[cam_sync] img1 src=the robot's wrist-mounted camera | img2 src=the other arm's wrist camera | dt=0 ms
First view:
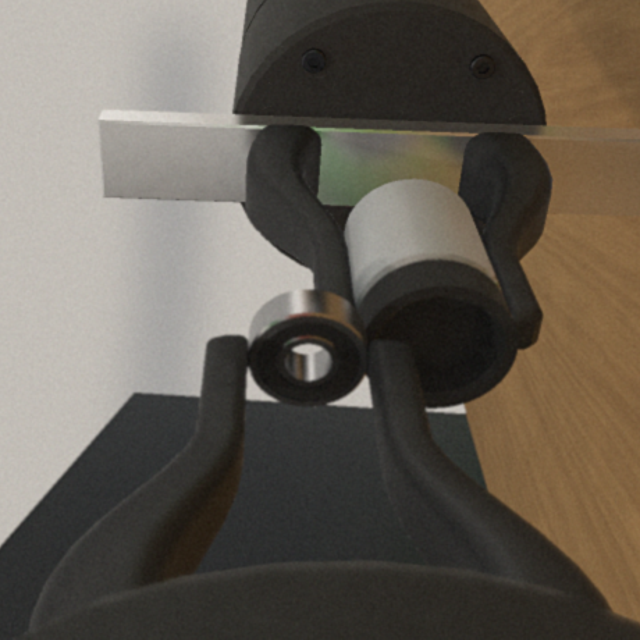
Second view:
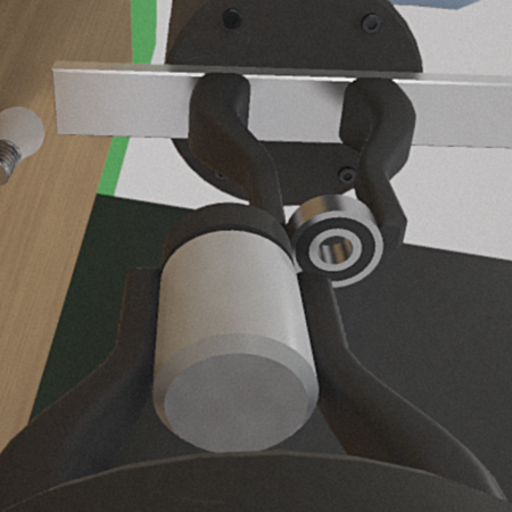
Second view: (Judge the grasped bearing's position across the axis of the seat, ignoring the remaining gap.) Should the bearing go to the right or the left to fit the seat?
It should go to the left.
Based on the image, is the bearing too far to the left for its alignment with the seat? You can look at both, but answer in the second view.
No
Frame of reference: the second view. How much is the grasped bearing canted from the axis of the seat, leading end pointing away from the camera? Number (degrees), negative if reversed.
0.0
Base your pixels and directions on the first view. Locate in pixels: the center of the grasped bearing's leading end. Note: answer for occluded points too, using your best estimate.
x=307, y=336
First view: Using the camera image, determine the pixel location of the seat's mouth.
x=438, y=349
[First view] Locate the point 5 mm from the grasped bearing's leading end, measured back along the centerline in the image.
x=308, y=360
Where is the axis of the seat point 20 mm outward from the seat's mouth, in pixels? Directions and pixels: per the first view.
x=467, y=458
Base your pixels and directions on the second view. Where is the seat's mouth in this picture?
x=226, y=255
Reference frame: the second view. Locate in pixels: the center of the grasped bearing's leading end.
x=335, y=250
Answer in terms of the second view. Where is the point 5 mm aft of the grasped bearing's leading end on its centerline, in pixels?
x=330, y=233
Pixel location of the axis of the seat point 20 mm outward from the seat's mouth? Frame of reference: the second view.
x=223, y=193
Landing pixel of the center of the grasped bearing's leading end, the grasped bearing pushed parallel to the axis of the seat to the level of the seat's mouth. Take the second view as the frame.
x=335, y=250
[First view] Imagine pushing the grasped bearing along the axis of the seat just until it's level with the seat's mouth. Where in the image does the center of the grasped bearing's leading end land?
x=306, y=336
